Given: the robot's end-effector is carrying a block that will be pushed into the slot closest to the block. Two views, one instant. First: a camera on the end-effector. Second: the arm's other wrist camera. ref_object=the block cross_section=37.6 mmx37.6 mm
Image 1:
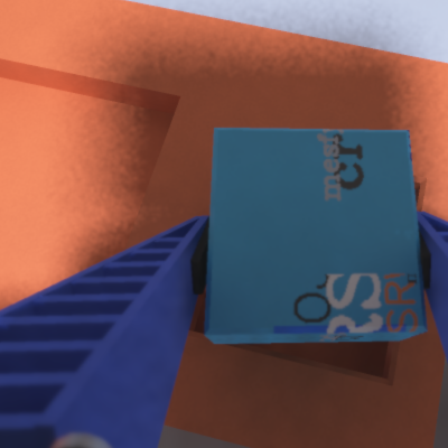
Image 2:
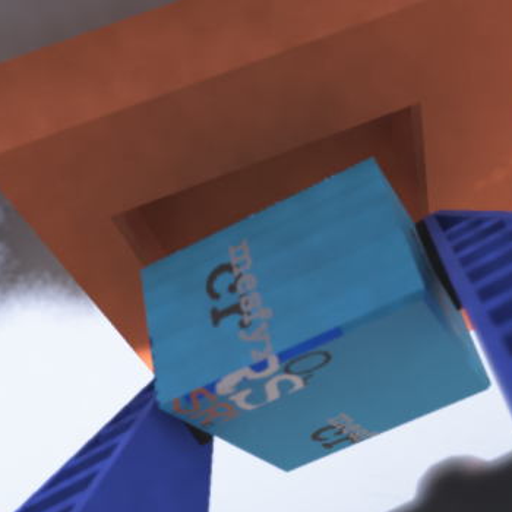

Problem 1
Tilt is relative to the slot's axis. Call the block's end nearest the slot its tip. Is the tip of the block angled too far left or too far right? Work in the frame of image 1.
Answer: Too far left

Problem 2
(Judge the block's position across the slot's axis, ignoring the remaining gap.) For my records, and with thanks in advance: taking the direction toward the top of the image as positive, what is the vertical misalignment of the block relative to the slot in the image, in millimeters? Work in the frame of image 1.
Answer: -1.3 mm

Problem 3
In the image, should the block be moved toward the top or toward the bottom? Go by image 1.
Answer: Top

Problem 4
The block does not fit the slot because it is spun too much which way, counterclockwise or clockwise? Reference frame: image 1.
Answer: counterclockwise
